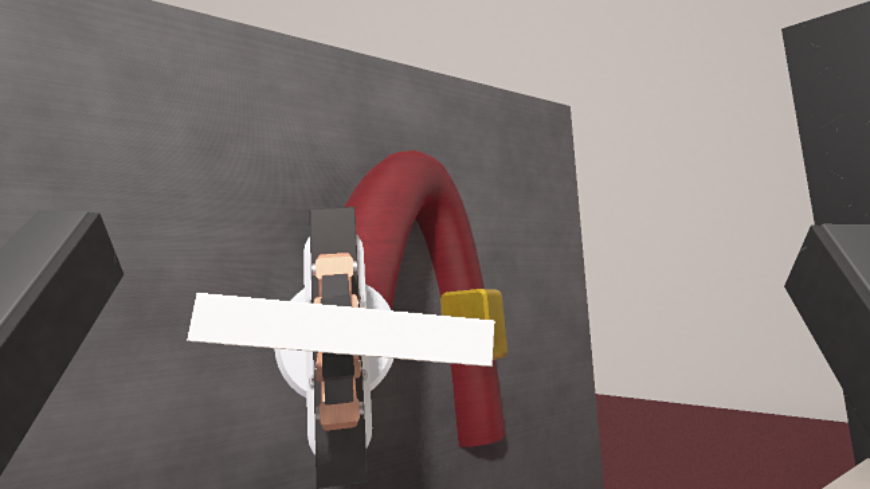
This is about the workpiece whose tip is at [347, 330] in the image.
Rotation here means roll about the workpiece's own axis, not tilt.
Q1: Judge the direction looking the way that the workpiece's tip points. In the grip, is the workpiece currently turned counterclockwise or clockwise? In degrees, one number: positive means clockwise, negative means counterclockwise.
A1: -10
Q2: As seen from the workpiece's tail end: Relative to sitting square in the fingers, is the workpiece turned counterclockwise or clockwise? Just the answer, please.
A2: Counterclockwise
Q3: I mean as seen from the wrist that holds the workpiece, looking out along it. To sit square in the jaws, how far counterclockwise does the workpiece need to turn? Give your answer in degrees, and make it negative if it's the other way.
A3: -10
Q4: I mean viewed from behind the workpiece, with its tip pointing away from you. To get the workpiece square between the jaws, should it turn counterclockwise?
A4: No
